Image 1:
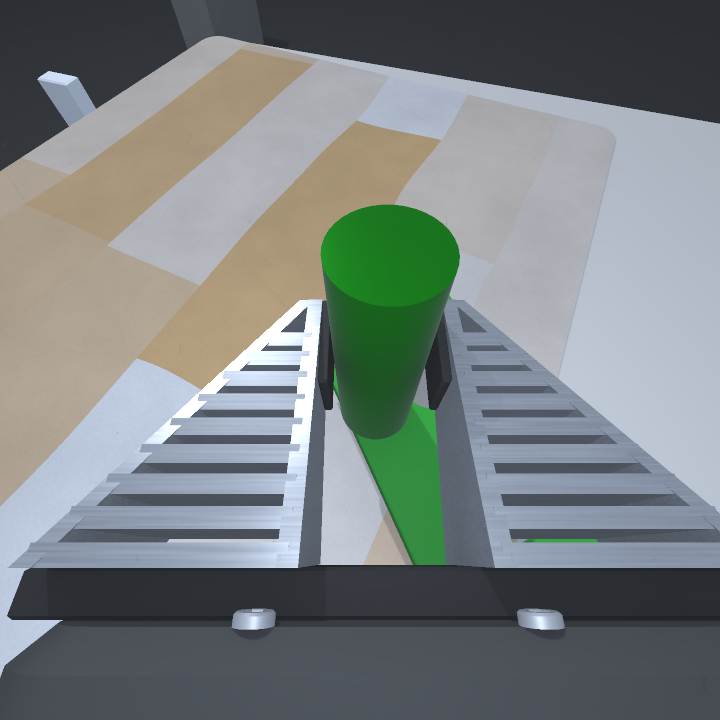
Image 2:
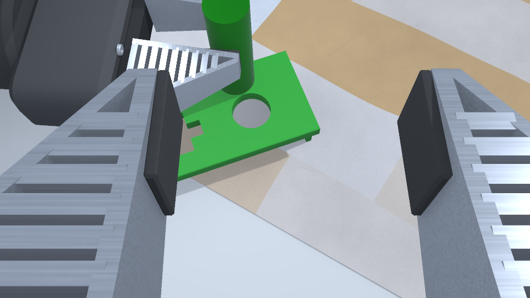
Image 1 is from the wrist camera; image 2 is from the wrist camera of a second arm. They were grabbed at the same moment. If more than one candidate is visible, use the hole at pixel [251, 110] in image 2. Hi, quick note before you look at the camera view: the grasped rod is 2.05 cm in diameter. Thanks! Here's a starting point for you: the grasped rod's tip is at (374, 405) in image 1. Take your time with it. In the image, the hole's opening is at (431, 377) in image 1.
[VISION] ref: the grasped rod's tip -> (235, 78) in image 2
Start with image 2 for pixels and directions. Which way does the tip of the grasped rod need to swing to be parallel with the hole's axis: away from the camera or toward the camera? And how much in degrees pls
0.0°
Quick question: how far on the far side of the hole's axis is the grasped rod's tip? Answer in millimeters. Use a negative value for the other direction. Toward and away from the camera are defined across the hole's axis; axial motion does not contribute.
20
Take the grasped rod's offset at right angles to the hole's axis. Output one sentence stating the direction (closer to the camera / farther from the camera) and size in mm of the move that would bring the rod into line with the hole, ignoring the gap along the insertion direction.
Move it 20 mm closer to the camera.
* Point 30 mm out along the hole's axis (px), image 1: (452, 322)
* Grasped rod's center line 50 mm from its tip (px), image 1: (385, 300)
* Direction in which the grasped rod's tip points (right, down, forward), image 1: [0.00, 0.48, 0.88]
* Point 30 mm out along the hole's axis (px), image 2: (248, 81)
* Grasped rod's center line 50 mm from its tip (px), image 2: (227, 20)
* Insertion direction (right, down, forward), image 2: [0.01, 0.37, 0.93]
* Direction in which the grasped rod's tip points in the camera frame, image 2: [0.01, 0.37, 0.93]
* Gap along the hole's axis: 2 mm
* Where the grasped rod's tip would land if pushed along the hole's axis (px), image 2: (235, 79)
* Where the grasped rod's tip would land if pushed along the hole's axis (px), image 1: (374, 407)
